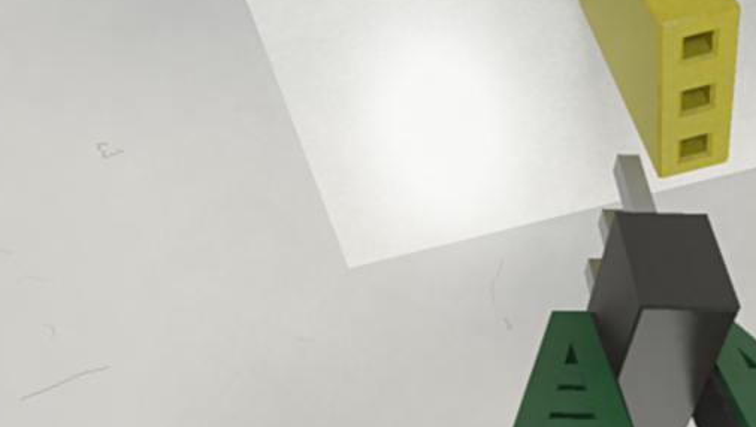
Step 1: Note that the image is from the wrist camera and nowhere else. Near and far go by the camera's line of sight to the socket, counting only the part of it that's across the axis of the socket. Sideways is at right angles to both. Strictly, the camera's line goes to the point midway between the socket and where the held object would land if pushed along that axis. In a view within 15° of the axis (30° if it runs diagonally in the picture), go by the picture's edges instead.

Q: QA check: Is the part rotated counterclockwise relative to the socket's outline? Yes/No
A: No
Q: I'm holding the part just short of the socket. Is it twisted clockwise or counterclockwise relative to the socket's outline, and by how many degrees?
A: Clockwise, 15 degrees.
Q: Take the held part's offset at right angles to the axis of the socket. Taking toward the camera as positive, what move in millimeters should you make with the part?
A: 2 mm
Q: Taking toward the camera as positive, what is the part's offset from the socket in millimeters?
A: -2 mm
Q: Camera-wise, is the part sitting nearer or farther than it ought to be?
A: farther
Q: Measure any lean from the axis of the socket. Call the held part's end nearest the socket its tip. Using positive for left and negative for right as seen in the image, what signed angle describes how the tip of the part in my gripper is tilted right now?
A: -4°
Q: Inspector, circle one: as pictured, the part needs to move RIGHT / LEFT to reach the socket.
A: Right
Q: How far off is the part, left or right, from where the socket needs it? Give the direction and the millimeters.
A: 14 mm left
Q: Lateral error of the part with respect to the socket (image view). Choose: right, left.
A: Left
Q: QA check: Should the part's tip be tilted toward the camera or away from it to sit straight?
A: The tip should be tilted 8° toward the camera.
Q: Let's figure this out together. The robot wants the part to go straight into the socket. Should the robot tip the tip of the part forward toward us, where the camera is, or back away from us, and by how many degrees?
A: Forward toward us, 8 degrees.
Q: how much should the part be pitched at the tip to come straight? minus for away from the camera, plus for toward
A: +8°
